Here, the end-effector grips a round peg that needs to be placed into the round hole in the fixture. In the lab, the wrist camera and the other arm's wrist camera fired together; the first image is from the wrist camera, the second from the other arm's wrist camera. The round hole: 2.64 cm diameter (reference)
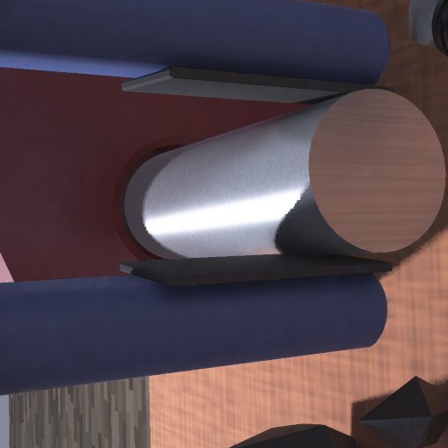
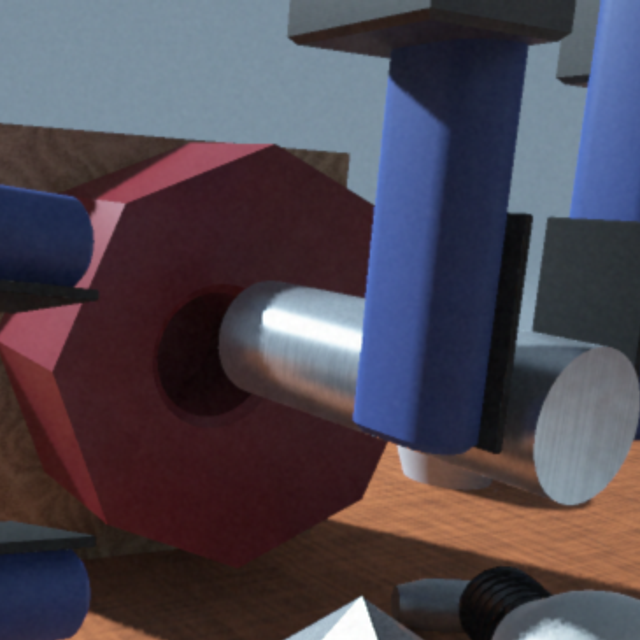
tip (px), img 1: x=180, y=205
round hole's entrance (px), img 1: x=183, y=204
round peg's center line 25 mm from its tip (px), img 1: x=233, y=196
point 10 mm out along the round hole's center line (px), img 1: x=200, y=205
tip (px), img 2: x=265, y=337
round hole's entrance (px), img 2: x=218, y=357
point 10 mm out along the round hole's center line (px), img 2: x=243, y=366
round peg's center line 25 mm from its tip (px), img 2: x=353, y=361
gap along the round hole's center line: 17 mm
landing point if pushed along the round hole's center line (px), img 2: x=222, y=323
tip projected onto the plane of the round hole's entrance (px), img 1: x=151, y=203
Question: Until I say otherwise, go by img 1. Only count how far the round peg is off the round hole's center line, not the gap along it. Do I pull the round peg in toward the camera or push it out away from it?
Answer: Push it out away from the camera, 7 mm.
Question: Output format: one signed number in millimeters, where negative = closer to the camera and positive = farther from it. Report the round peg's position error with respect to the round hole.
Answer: -7
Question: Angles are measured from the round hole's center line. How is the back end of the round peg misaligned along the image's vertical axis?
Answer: Tilted up
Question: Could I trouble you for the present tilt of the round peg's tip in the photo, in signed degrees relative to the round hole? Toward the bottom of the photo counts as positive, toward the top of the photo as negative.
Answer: +6°
